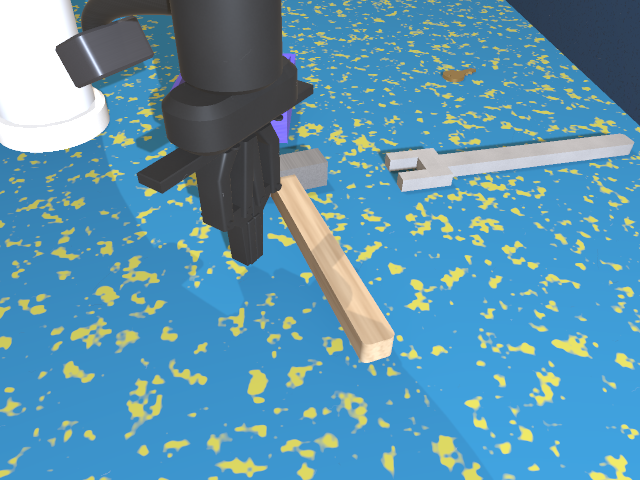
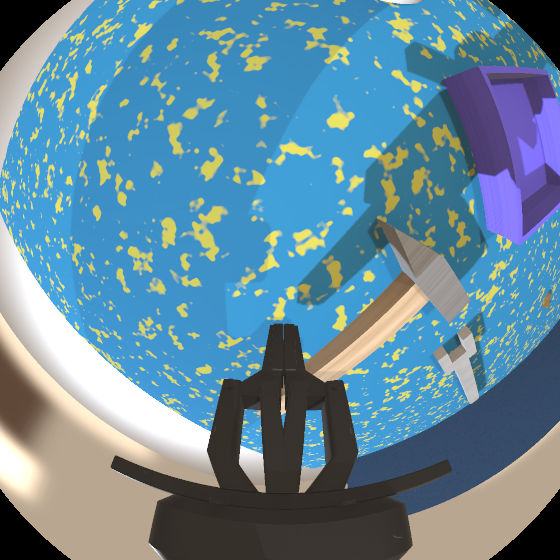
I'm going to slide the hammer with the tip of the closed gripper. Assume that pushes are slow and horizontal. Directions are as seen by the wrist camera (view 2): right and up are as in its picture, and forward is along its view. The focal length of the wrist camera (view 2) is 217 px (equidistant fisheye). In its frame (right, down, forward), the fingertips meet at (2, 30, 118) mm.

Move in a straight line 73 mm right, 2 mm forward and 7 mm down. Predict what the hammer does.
It slides, and turns counterclockwise by about 40° (seen from above).

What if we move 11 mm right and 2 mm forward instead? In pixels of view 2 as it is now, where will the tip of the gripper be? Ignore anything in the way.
(303, 332)

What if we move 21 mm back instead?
(284, 345)

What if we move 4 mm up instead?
(283, 327)
